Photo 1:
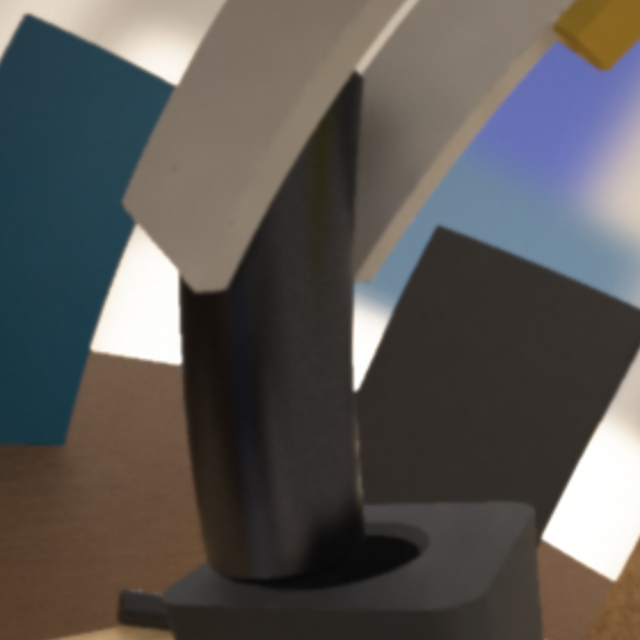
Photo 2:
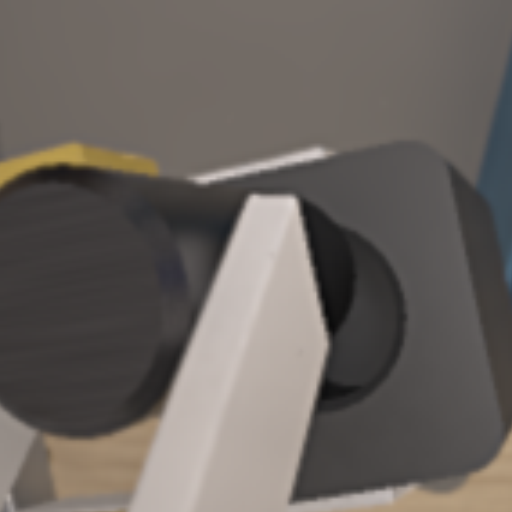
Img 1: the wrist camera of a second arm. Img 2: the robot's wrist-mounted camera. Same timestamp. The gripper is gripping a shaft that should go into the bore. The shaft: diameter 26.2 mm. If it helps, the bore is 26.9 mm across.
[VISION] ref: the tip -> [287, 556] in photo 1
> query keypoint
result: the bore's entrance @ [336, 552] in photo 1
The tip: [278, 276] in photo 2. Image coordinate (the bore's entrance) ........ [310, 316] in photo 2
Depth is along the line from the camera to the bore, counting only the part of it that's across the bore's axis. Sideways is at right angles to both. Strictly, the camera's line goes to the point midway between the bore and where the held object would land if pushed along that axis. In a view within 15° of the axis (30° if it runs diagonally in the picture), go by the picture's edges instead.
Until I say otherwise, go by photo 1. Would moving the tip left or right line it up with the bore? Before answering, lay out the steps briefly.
Tip at [287, 556], bore at [336, 552]
Gap along the axis ≈ 0.8 mm
Pushed straight in, it lands at [288, 561]
Its miss has a component of 49.5 px left
Scale that way ≈ 6.14 px/mm
Offset = 49.5 / 6.14 = 8.1 mm
Final answer: Right
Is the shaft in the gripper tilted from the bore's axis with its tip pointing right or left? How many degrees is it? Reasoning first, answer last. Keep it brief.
Tip at [287, 556]
50 mm back along its center line: [266, 224]
If it were straight, that would be at [252, 228]
The difference has a component of 14.3 px right
At about 6.76 px/mm, that's 14.3 / 6.76 = 2.1 mm
Its back end leans asin(2.1 / 50) = 2° that way, so its tip points left
Final answer: Left, 2°
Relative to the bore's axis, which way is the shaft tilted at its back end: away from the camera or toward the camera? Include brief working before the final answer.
If it were straight, the shaft would be seen about 73° from end-on
It's seen about 70° from end-on
Its back end leans 73 - 70 = 3° toward the camera, so its tip points away from the camera
Final answer: Toward
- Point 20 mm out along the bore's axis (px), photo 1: [319, 426]
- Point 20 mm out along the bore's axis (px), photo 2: [273, 318]
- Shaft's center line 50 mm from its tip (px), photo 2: [151, 292]
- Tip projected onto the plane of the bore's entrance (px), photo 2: [279, 276]
